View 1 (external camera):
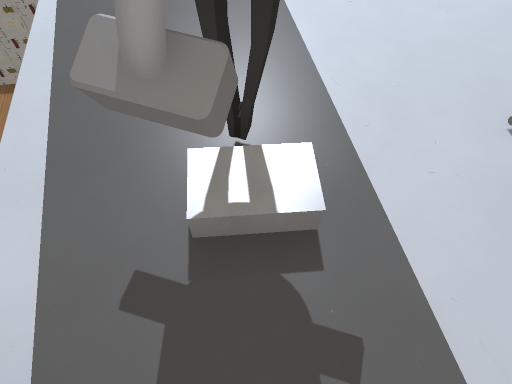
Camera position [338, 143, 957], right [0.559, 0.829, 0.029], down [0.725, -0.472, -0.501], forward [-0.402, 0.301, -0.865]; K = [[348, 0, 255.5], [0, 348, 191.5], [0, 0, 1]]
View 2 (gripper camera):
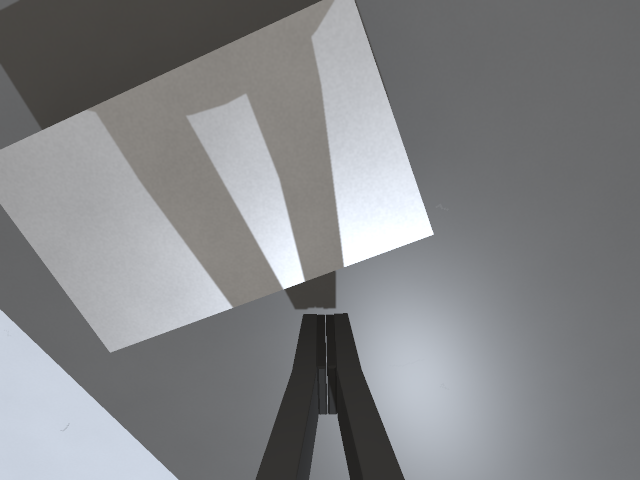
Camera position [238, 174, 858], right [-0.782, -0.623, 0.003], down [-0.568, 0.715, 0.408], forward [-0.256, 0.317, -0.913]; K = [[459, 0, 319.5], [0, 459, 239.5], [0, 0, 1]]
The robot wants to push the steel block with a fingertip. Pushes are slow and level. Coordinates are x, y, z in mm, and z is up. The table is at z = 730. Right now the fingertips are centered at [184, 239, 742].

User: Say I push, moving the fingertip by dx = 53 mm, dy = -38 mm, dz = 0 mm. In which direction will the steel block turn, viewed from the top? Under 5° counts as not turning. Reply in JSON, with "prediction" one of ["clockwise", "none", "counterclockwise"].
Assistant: {"prediction": "counterclockwise"}

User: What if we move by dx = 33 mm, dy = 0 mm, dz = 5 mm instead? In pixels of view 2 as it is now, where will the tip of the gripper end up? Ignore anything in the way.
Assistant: [234, 286]

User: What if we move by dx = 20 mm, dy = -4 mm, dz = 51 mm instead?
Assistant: [262, 430]
